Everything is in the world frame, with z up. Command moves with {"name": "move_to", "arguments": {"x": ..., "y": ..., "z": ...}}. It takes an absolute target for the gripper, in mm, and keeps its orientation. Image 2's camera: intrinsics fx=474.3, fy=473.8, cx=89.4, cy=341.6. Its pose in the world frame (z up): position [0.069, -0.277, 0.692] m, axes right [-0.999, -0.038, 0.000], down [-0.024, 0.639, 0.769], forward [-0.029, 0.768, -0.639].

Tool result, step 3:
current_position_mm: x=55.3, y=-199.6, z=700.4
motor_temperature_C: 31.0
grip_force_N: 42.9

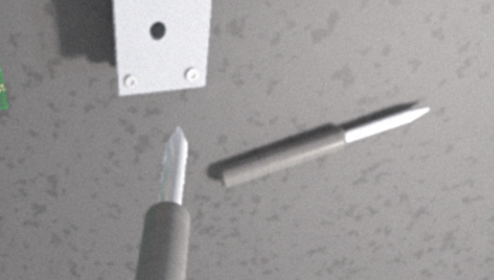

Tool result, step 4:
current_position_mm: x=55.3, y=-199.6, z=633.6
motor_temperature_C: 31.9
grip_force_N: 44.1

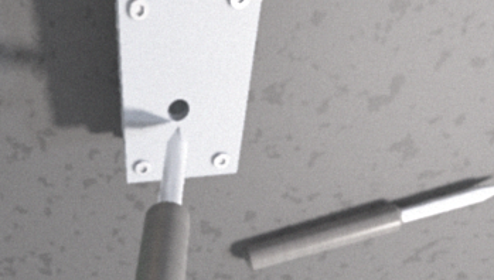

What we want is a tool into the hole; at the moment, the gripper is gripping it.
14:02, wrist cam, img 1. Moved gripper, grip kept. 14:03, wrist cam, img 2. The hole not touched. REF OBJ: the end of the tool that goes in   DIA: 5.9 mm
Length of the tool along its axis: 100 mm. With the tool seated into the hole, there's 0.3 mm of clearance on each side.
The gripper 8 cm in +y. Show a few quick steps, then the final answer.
Now at x=55.3, y=-199.6, z=633.6
Move by x=0.0, y=80.0, z=0.0
x: 55.3 + 0.0 = 55.3
y: -199.6 + 80.0 = -119.6
z: 633.6 + 0.0 = 633.6
Answer: {"name": "move_to", "arguments": {"x": 55.3, "y": -119.6, "z": 633.6}}

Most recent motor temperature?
31.9 C

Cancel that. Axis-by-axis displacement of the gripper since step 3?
x=0.0, y=0.0, z=-66.8
